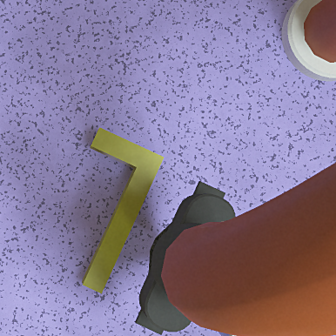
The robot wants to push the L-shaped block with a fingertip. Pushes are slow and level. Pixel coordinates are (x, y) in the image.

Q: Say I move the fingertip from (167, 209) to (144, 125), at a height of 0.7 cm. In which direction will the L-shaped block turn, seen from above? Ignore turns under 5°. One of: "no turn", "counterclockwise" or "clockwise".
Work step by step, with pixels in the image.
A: In the image, it goes mostly up.
The center of mass is at (120, 201).
The push's line passes right of the center of mass.
Pushing up, right of the center of mass, turns it counterclockwise.
Answer: counterclockwise
